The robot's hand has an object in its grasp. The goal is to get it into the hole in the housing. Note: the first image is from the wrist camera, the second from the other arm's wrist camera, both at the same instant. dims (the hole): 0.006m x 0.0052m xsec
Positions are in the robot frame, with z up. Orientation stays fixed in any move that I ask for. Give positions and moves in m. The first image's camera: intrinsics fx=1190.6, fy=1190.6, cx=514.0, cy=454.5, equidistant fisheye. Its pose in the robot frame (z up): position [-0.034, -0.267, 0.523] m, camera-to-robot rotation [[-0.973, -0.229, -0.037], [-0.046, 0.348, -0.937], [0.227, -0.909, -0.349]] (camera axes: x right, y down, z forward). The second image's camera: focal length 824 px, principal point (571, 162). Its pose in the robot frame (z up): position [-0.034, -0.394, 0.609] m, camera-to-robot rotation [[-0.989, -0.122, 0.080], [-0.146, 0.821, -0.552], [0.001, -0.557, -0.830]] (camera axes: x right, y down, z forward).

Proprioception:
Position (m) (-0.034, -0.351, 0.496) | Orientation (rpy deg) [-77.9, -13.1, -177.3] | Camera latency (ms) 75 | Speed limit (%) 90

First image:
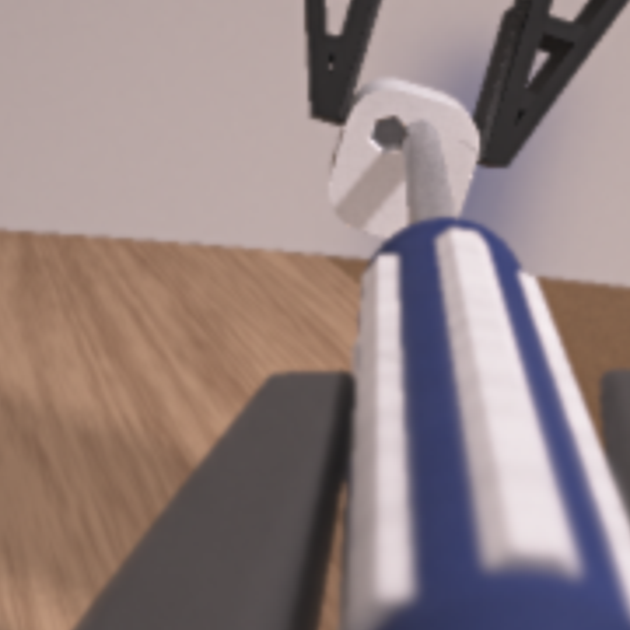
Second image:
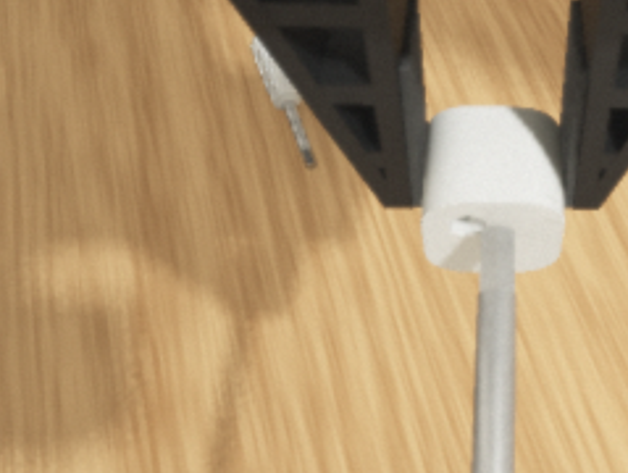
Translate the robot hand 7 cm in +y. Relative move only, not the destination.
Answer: (0.000, 0.070, 0.000)

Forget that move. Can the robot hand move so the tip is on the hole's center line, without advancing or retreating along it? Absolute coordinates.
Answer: (-0.030, -0.350, 0.495)
